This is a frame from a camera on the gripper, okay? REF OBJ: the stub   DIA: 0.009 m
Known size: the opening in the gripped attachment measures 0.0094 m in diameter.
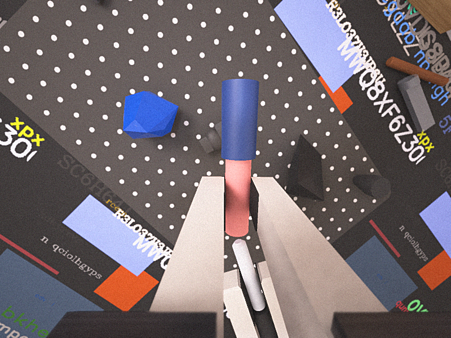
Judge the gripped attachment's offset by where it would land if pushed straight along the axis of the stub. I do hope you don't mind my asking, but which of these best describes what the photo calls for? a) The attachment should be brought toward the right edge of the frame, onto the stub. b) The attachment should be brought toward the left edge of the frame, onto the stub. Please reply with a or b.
b
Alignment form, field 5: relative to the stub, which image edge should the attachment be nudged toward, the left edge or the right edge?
Left edge
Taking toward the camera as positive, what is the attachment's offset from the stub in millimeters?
4.3 mm
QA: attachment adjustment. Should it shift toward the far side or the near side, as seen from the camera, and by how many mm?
Far side, 4.3 mm
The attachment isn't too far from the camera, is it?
No, it isn't.
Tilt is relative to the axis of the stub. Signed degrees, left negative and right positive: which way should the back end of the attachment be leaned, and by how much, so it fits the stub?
-18°
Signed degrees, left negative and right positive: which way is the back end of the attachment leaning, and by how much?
+18°
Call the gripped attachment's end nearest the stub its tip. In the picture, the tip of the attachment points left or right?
left
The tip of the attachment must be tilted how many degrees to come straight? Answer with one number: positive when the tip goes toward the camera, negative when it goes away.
+6°
